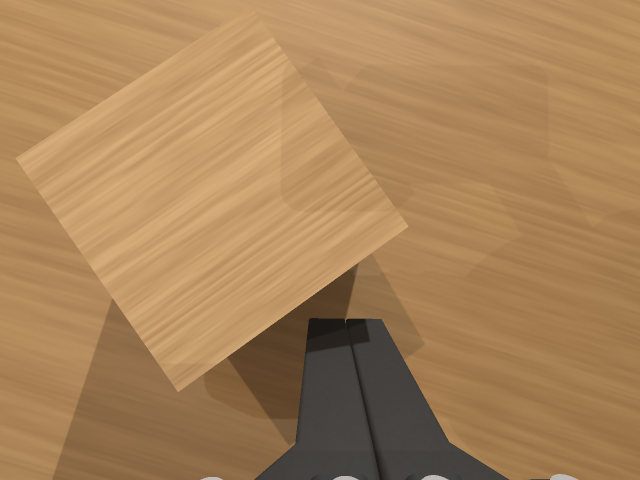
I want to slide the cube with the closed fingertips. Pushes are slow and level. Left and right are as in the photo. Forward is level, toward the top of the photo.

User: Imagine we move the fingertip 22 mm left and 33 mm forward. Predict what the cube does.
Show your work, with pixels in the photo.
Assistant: The push goes from (343, 361) to (255, 229).
In the photo, it goes mostly up.
The center of mass is at (240, 211).
The push's line passes through the center of mass.
Pushing up, through the center of mass, slides it with almost no turn.
Answer: It slides along with almost no turn.
